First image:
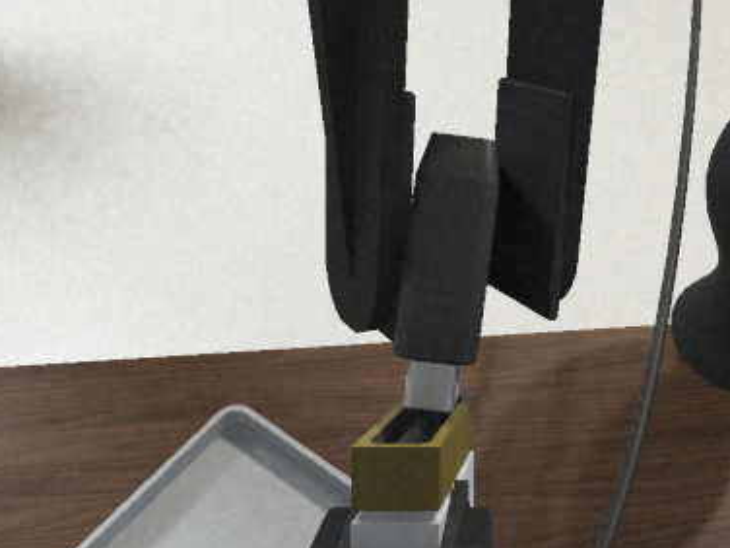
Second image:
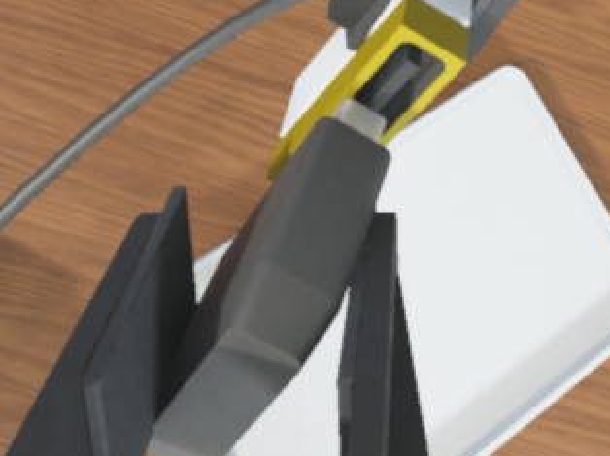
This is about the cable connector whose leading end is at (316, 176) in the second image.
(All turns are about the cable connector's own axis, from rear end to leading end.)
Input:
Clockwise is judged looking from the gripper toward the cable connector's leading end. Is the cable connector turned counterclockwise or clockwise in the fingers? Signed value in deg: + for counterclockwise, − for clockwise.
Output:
-30
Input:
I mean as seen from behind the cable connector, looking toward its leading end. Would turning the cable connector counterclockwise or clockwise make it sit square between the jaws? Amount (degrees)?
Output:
30° counterclockwise
